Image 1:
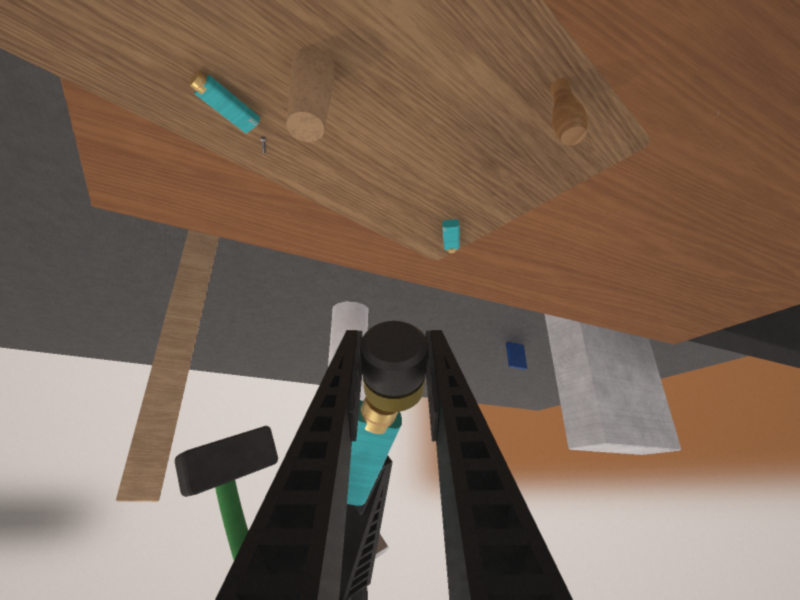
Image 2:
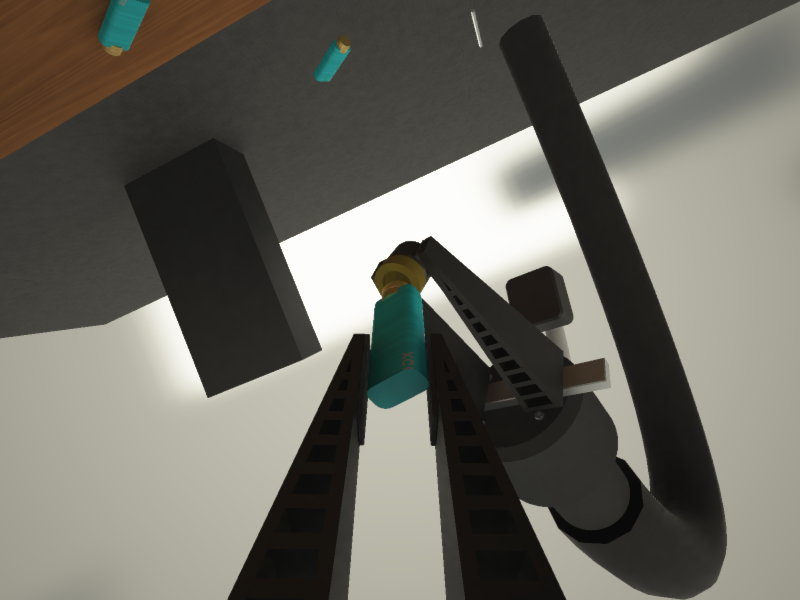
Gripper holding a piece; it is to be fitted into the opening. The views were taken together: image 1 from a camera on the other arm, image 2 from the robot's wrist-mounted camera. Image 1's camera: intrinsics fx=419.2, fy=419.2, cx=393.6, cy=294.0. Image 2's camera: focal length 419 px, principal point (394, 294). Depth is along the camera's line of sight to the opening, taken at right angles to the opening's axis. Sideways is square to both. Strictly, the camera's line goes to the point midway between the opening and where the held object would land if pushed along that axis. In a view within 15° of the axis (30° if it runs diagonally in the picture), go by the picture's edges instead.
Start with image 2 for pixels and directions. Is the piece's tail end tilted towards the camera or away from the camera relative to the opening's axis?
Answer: Towards
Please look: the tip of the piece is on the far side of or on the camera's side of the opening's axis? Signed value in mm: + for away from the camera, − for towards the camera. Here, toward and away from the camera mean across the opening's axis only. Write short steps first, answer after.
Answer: Image 2: tip at (397, 293), opening at (397, 284)
Image 1: tip at (382, 401), opening at (394, 385)
Let g be the gap along the axis, d the offset away from image 2's camera, and s the offset to the right in image 2
s ≈ 2.5 mm
In image 2 it looks 2.8 mm out along the axis: 0.63 g + 0.77 d - 0.01 s = 2.8
In image 1 it looks -4.3 mm across the axis (right is positive): 0.91 d - 0.42 s = -4.3
Solving: g = 8.8 mm, d = -3.6 mm
So: -3.6
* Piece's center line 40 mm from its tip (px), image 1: (353, 469)
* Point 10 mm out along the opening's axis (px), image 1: (394, 402)
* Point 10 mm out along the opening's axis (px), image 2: (388, 297)
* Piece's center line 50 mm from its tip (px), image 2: (397, 378)
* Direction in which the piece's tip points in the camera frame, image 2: [0.01, -0.55, 0.84]
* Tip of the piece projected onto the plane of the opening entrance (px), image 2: (405, 282)
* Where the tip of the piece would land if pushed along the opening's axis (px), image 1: (382, 387)
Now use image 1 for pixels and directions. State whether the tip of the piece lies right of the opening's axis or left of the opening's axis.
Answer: Left
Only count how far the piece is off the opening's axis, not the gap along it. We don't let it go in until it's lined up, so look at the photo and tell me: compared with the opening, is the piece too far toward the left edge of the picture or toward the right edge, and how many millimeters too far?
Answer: Toward the left edge, 4.3 mm
